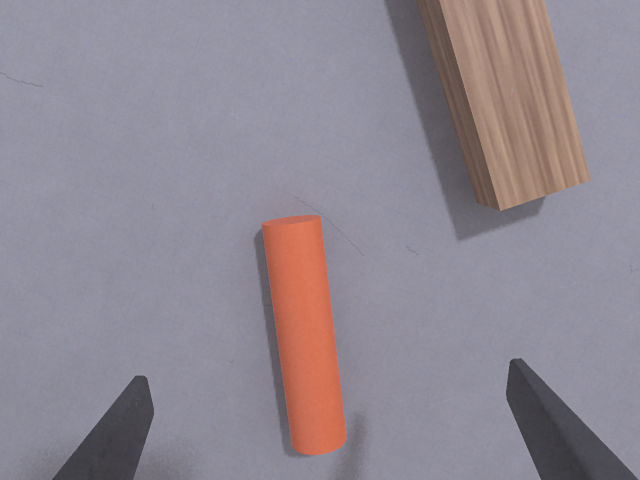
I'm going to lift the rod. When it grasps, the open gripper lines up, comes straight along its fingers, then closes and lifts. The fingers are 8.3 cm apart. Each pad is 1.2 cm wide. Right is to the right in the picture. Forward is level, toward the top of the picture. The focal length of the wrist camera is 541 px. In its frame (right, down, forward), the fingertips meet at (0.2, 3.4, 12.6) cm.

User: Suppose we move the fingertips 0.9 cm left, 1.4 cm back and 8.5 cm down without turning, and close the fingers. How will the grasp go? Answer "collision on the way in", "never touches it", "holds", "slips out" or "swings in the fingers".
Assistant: holds

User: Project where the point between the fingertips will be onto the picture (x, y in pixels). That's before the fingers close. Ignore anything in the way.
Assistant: (301, 325)
